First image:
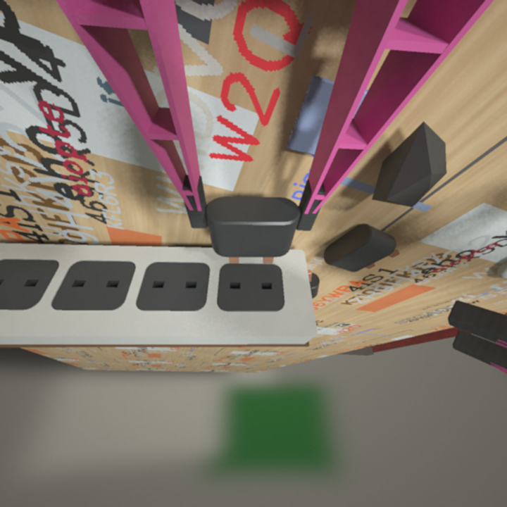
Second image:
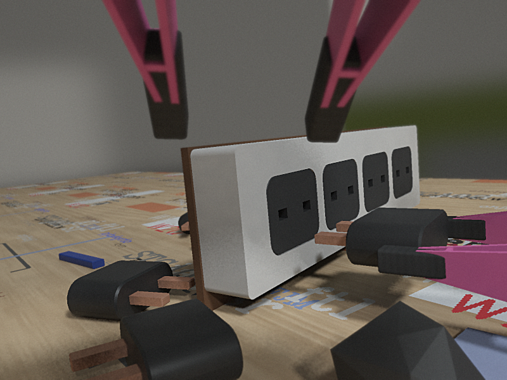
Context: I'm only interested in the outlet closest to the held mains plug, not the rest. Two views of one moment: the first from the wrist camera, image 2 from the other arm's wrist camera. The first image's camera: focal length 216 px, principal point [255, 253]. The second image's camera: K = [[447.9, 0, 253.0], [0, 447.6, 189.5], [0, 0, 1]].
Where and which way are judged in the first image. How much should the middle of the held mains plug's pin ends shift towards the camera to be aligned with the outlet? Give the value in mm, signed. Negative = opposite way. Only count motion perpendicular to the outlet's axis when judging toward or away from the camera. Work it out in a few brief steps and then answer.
The first image: tip at [251, 261], outlet at [251, 285]
The second image: tip at [328, 231], outlet at [295, 209]
Let g be the gap along the axis, d the offset away from the first image's camera, and s the offset to the right in the first image
s ≈ -1.4 mm
In the first image it looks 15.9 mm out along the axis: 0.41 g + 0.91 d + 0.01 s = 15.9
In the second image it looks 15.5 mm out along the axis: 0.85 g + 0.07 d - 0.52 s = 15.5
Solving: g = 16.6 mm, d = 10.0 mm
=> +10.0

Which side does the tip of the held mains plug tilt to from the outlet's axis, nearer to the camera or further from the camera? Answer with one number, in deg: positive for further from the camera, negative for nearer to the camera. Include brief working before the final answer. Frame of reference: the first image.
Tip at [251, 261]
30 mm back along its center line: [252, 232]
If it were straight, that would be at [253, 233]
The difference has a component of 0.4 px further from the camera
At about 1.45 px/mm, that's 0.4 / 1.45 = 0.3 mm
Its tail end leans asin(0.3 / 30) = 1° that way, so its tip points nearer to the camera
=> -1
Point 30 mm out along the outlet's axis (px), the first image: [253, 264]
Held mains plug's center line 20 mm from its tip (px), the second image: [369, 234]
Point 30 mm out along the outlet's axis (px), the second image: [353, 211]
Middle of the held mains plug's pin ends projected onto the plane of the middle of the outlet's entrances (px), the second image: [297, 229]
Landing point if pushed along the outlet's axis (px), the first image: [250, 273]

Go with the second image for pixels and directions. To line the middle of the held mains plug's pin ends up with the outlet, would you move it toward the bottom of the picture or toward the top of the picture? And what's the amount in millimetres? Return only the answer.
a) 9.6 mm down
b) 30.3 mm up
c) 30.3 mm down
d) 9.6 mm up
d
